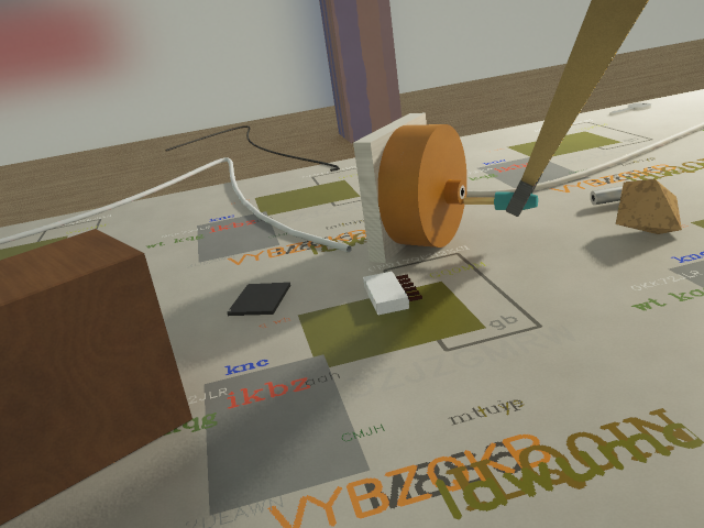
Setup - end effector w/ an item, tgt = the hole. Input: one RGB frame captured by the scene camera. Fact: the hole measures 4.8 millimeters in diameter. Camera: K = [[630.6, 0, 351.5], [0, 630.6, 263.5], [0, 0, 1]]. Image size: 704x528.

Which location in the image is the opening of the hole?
(462, 192)

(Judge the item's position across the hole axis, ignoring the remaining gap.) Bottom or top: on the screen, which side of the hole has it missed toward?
bottom

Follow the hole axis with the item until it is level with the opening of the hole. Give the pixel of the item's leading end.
(463, 200)

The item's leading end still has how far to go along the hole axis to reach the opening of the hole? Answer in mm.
0.3 mm

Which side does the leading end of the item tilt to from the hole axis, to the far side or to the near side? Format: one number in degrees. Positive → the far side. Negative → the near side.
-5.7

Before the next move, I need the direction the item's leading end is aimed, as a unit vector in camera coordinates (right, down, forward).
[-0.90, -0.05, 0.43]

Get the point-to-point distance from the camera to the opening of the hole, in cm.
35.6 cm

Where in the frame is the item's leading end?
(463, 201)

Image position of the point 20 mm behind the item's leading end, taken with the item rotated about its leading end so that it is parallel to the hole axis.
(498, 202)
